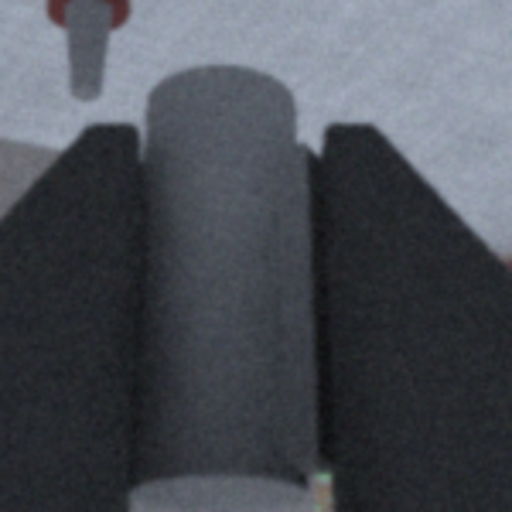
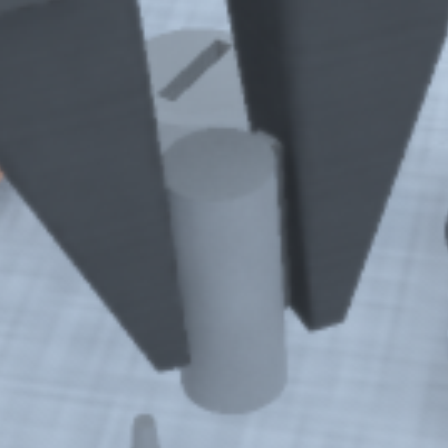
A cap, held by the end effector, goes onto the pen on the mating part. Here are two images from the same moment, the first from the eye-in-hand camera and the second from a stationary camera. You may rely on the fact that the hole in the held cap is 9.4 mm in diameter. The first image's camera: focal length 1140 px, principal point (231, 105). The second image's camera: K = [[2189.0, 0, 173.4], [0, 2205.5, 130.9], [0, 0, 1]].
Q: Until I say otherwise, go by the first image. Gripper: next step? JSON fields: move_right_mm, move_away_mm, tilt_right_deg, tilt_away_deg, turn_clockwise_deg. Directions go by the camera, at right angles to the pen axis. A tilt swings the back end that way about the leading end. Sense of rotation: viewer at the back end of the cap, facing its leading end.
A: {"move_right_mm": -11.9, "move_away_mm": 2.1, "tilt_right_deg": 2, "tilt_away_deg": 0, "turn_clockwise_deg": 0}
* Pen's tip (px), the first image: (86, 94)
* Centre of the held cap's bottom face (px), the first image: (221, 102)
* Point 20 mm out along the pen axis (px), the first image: (81, 307)
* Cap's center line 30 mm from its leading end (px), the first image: (219, 451)
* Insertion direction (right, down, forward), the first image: [-0.04, -0.86, 0.50]
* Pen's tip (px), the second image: (144, 421)
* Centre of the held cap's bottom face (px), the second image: (234, 377)
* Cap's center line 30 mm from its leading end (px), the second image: (219, 185)
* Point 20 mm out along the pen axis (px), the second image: (136, 296)
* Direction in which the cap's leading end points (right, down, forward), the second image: [0.08, 0.78, 0.62]
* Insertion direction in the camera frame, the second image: [0.03, 0.79, 0.61]
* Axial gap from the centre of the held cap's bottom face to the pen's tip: 2.2 mm
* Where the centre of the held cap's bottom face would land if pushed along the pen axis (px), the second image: (234, 390)
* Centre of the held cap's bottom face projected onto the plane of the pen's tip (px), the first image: (220, 81)
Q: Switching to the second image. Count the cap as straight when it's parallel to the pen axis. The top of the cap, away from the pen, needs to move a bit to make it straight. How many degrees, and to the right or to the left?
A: 2.4° to the right
